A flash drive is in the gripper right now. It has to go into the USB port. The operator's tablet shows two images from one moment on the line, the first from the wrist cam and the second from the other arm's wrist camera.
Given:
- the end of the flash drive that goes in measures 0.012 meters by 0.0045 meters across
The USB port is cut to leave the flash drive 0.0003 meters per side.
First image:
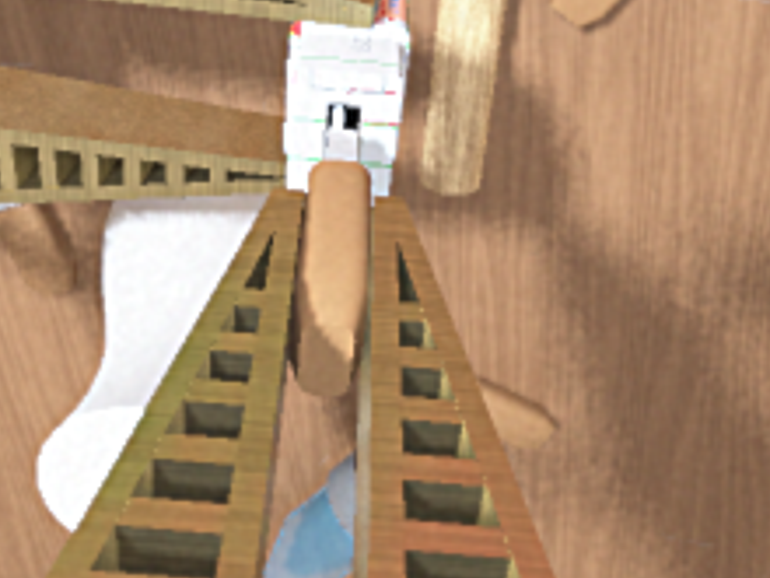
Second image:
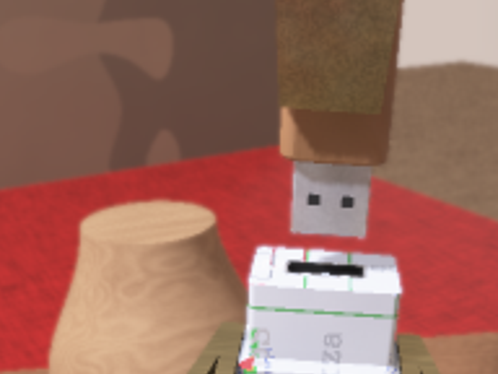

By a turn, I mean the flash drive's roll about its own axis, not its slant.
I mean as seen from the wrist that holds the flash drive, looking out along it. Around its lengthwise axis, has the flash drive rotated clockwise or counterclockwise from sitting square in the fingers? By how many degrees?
0°
